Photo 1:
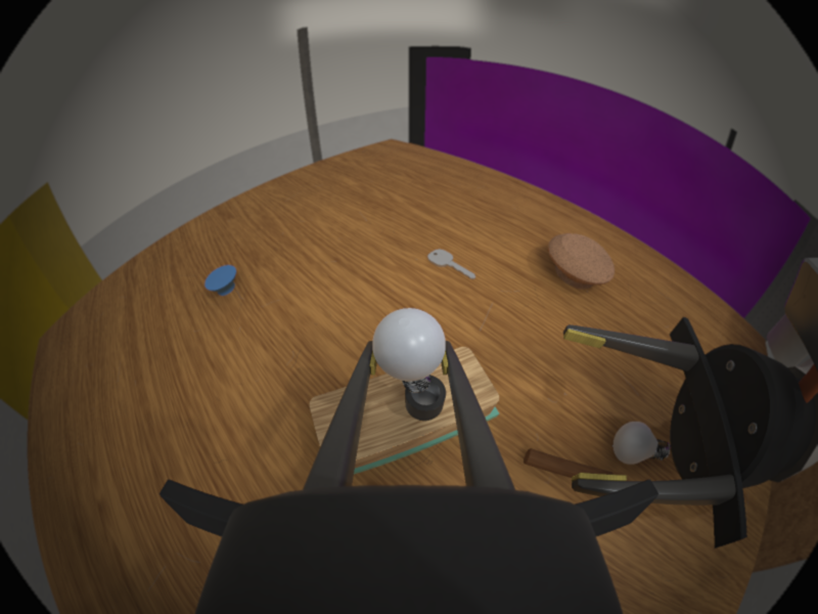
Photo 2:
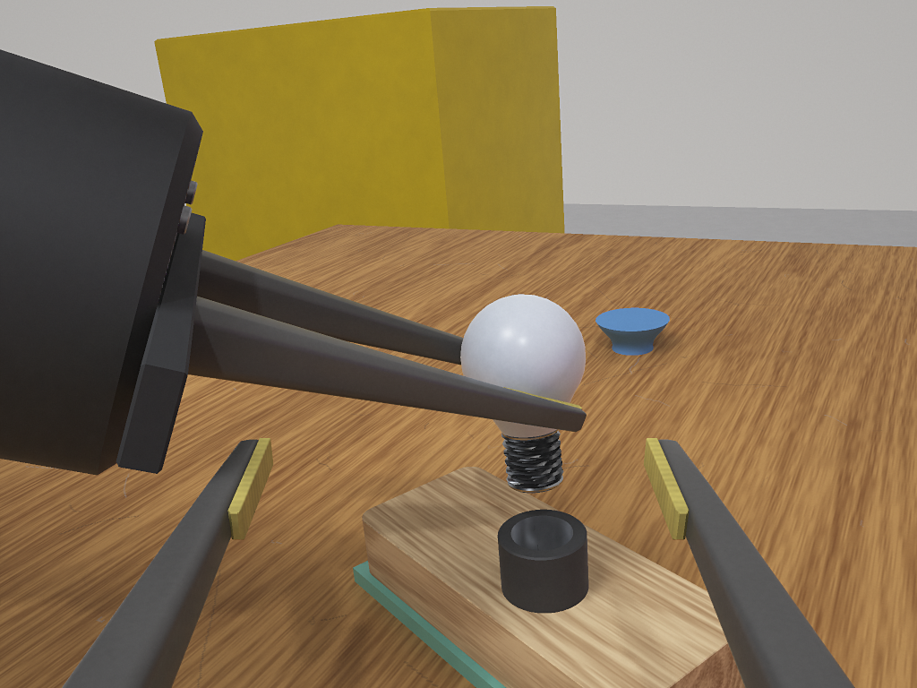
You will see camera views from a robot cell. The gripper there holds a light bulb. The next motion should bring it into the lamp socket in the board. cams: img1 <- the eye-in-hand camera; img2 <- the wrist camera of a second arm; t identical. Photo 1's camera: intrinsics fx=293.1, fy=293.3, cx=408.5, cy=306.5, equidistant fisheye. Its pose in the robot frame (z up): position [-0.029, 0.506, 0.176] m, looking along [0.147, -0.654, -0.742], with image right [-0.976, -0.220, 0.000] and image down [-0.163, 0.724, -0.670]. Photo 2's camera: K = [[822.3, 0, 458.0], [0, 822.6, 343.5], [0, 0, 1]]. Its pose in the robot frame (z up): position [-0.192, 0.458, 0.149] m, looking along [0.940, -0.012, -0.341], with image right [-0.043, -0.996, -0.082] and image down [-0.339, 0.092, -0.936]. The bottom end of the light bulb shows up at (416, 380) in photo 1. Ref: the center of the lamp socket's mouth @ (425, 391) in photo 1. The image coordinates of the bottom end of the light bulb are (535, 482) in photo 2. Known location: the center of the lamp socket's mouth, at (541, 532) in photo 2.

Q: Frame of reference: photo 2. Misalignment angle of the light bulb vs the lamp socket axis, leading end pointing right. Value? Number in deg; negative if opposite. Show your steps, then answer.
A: Leading end at (535, 482)
30 mm back along its center line: (523, 361)
If it were straight, that would be at (529, 366)
The difference has a component of 5.5 px left
At about 4.37 px/mm, that's 5.5 / 4.37 = 1.3 mm
Its top leans asin(1.3 / 30) = 2° that way, so its leading end points right
Final answer: 2
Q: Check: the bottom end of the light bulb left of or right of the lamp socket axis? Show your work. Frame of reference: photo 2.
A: Leading end at (535, 482), lamp socket at (541, 532)
Gap along the axis ≈ 11.0 mm
Pushed straight in, it lands at (537, 521)
Its miss has a component of 3.5 px left
Scale that way ≈ 4.15 px/mm
Offset = 3.5 / 4.15 = 0.8 mm
Final answer: left
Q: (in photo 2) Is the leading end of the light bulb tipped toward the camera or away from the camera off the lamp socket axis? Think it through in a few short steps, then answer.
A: If it were straight, the light bulb would be seen about 60° from end-on
It's seen about 67° from end-on
Its top leans 67 - 60 = 7° away from the camera, so its leading end points toward the camera
Final answer: toward
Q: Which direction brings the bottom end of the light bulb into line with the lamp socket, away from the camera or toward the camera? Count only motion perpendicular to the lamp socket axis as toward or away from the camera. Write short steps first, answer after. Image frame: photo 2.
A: Photo 2: leading end at (535, 482), lamp socket at (541, 532)
Photo 1: leading end at (416, 380), lamp socket at (425, 391)
Let g be the gap along the axis, d the offset away from photo 2's camera, and s the offset to the right in photo 2
s ≈ -0.8 mm
In photo 2 it looks 11.8 mm out along the axis: 0.84 g + 0.55 d = 11.8
In photo 1 it looks -4.8 mm across the axis (right is positive): -0.98 d + 0.2 s = -4.8
Solving: g = 10.9 mm, d = 4.7 mm
Final answer: toward
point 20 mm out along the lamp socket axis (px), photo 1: (427, 373)
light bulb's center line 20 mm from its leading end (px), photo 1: (412, 359)
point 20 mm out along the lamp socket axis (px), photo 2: (537, 458)
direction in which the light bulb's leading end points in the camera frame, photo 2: [0.12, 0.97, 0.23]
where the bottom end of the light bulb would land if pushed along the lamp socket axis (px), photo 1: (416, 390)
